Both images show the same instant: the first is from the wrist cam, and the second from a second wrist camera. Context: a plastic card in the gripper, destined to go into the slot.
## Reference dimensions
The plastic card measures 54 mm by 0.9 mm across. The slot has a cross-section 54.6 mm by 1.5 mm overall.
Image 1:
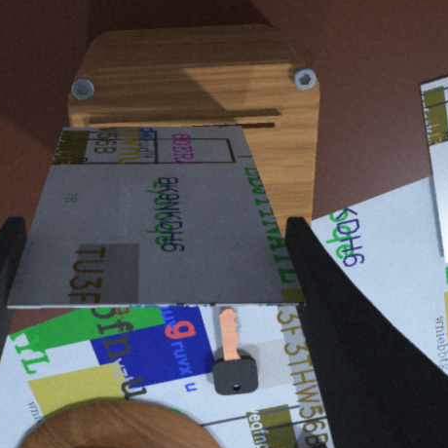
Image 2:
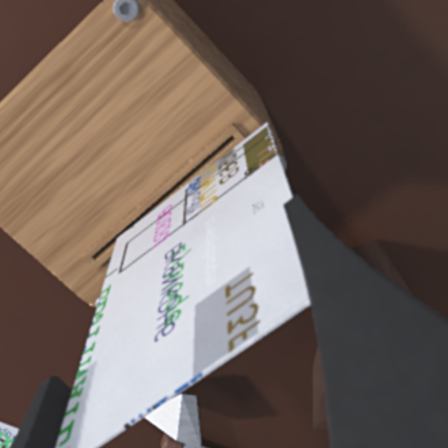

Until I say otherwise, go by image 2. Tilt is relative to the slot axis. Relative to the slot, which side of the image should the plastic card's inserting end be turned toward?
Left

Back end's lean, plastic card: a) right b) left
b

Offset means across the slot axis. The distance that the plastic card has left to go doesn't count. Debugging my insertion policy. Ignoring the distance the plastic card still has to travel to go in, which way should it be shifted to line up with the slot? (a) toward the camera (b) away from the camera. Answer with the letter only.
b

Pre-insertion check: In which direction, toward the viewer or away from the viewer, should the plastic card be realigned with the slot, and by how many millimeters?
Away from the viewer, 6.1 mm

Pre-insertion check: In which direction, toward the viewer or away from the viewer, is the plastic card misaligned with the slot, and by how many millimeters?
Toward the viewer, 6.1 mm

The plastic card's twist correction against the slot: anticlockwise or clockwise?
The twist correction is anticlockwise.

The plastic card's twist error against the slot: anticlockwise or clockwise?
The twist error is clockwise.

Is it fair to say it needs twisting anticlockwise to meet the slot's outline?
Yes

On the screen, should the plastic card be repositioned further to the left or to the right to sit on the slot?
It should be repositioned further to the left.

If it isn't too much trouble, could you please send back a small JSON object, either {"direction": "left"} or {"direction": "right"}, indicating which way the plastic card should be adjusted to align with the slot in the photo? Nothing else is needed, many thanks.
{"direction": "left"}

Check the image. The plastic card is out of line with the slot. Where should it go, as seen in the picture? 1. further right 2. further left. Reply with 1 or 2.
2
